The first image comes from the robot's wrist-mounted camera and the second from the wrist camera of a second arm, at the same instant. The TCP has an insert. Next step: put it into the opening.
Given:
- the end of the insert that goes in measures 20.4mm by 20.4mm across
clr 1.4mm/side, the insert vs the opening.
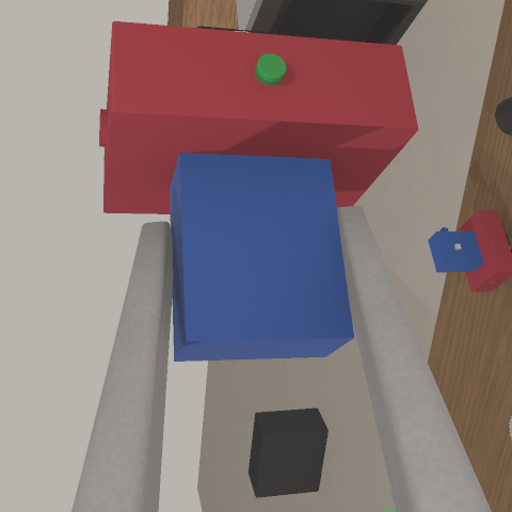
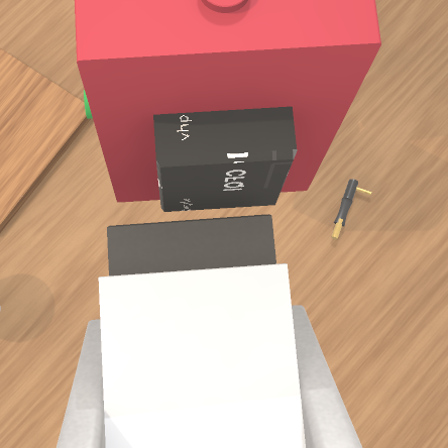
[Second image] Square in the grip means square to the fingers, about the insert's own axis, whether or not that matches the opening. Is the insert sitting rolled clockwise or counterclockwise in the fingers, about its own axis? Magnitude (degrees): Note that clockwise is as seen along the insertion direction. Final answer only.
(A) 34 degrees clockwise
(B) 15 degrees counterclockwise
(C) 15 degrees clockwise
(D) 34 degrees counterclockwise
C

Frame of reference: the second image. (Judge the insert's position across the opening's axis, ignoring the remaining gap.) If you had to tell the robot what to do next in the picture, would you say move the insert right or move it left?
I'd say move it left.

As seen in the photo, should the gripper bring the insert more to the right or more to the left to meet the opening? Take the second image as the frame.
It should bring it more to the left.

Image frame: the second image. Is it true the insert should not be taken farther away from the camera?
No

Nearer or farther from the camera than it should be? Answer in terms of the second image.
nearer

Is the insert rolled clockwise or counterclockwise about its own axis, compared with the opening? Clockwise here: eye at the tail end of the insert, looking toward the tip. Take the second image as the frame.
Counterclockwise

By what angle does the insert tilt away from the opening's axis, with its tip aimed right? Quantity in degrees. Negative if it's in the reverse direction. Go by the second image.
0
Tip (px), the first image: (238, 61)
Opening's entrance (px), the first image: (334, 39)
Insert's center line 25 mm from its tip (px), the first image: (247, 174)
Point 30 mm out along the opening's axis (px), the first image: (354, 174)
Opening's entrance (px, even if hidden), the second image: (190, 242)
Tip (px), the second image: (223, 188)
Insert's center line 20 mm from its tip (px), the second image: (213, 73)
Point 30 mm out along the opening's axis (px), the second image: (180, 95)
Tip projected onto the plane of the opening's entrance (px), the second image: (224, 206)
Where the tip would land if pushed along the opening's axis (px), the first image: (237, 48)
